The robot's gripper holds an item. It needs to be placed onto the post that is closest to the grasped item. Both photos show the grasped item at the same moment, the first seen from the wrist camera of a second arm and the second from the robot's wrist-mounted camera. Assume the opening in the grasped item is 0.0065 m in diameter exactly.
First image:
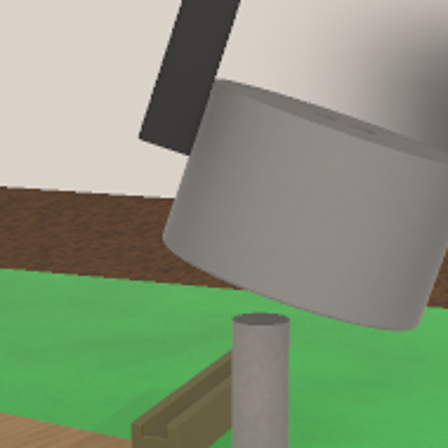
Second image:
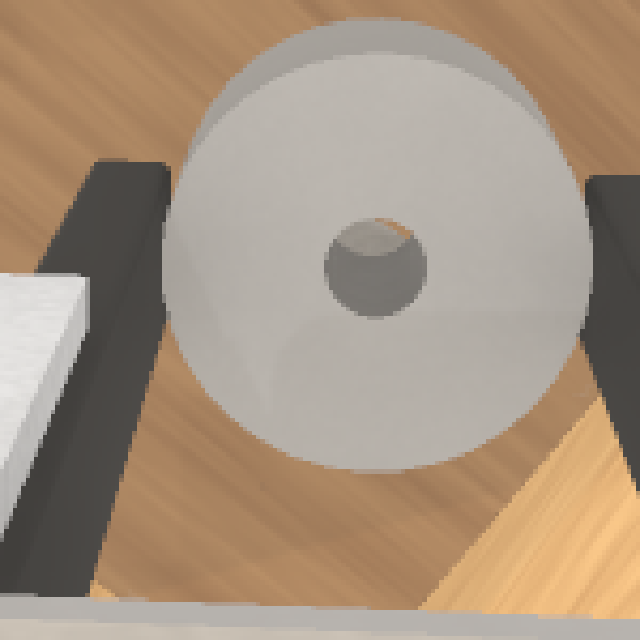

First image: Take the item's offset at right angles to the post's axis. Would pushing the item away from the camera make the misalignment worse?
No
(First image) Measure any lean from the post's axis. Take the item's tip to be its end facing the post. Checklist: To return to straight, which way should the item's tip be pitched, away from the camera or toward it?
The tip should be pitched 2° away from the camera.
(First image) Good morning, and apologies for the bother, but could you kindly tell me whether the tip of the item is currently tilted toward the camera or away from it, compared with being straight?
Toward
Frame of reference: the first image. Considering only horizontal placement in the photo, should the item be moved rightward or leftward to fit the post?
It should be moved leftward.
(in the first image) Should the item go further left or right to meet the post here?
left
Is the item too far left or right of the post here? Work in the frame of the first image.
right
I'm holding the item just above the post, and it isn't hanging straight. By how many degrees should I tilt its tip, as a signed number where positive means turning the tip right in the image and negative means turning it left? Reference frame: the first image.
18°
